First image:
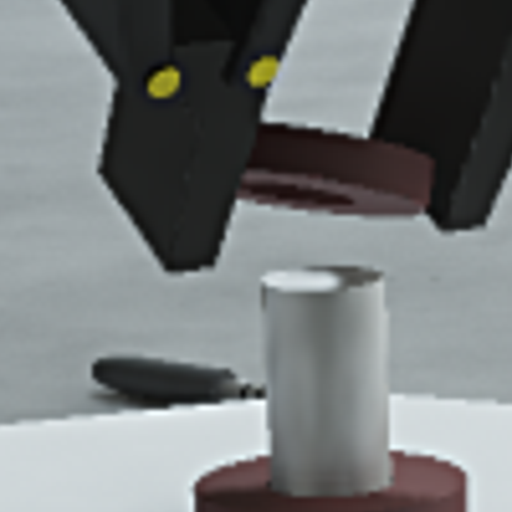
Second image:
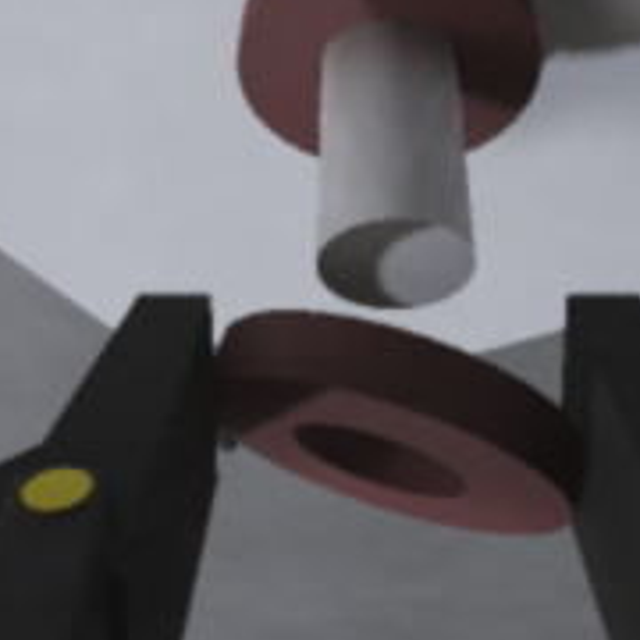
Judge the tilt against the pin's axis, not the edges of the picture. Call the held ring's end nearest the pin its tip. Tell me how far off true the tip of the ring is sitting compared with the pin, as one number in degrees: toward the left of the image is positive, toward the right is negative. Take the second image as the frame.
-18°
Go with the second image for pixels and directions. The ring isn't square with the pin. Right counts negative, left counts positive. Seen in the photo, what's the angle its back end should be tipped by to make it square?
-18°
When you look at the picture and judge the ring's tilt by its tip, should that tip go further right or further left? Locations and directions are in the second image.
The tip should go further left.
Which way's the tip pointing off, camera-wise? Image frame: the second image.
Toward the camera.
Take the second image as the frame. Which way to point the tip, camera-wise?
Away from the camera.
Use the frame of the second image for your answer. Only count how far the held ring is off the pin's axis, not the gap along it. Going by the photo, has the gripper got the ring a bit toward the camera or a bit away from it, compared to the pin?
A bit away from the camera, 7.6 mm.
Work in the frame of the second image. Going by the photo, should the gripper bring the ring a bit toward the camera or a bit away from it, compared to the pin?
A bit toward the camera, 7.6 mm.
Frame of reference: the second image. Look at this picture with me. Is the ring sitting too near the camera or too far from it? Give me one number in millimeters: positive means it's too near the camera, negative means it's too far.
-7.6 mm
